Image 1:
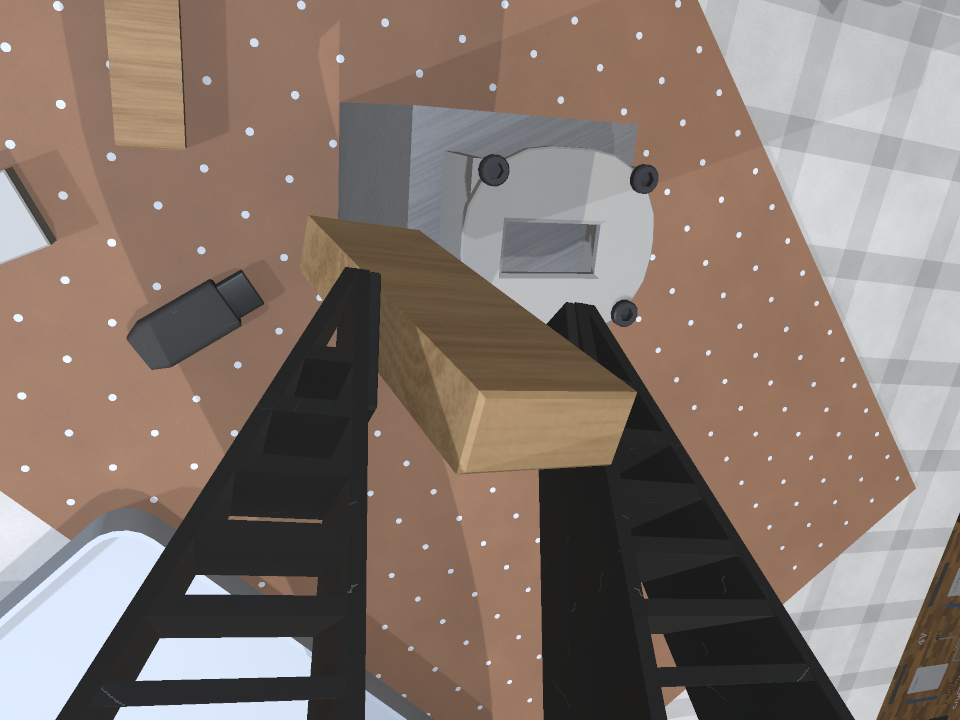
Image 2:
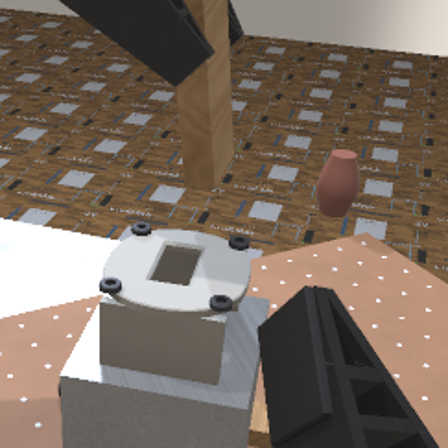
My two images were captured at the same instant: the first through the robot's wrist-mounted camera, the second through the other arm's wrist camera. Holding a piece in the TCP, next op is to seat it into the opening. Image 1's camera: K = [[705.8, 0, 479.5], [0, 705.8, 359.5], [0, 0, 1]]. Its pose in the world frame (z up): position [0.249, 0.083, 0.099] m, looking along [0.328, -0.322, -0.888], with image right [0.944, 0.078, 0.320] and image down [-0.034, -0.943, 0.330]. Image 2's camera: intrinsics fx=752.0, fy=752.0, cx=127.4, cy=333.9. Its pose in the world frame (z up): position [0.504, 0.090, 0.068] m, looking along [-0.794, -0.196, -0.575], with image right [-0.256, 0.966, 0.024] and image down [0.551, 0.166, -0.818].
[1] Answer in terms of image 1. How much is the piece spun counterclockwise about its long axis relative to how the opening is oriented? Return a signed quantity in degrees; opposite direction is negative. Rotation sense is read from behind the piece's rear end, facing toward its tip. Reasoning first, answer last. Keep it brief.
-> Across its tip, its midline runs from (355, 271) to (364, 225)
Matched to the opening, that would run from (358, 271) to (361, 225)
So it's rolled about 8° clockwise
Answer: -8
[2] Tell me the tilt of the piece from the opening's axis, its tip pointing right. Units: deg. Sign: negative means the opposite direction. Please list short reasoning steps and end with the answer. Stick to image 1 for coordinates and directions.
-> Tip at (359, 248)
50 mm back along its center line: (484, 367)
If it were straight, that would be at (429, 326)
The difference has a component of 56.5 px right
At about 7.7 px/mm, that's 56.5 / 7.7 = 7.3 mm
Its rear end leans asin(7.3 / 50) = 8° that way, so its tip points left
Answer: -8
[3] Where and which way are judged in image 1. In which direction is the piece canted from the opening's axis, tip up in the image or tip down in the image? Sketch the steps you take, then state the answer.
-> Tip at (359, 248)
50 mm back along its center line: (484, 367)
If it were straight, that would be at (429, 326)
The difference has a component of 49.4 px down in the image
At about 7.55 px/mm, that's 49.4 / 7.55 = 6.5 mm
Its rear end leans asin(6.5 / 50) = 7° that way, so its tip points up in the image
Answer: up
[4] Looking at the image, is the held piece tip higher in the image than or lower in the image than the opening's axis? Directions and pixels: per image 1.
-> higher
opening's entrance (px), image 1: (553, 249)
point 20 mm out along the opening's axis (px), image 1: (596, 269)
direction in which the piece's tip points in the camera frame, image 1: [-0.45, -0.43, 0.78]
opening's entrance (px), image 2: (176, 262)
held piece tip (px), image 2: (210, 172)
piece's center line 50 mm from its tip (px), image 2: (199, 18)
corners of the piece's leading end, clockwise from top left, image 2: (206, 155), (231, 157), (213, 189), (187, 187)
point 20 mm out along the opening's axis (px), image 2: (181, 198)
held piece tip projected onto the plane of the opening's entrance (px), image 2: (207, 200)
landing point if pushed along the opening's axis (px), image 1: (351, 238)
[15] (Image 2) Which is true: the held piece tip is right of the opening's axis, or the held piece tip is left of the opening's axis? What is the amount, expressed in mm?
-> right, 7.9 mm
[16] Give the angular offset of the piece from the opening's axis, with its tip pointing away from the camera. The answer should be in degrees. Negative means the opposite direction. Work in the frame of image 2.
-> +8
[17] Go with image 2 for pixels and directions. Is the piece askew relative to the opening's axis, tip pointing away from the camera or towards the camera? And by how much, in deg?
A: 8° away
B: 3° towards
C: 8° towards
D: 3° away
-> A
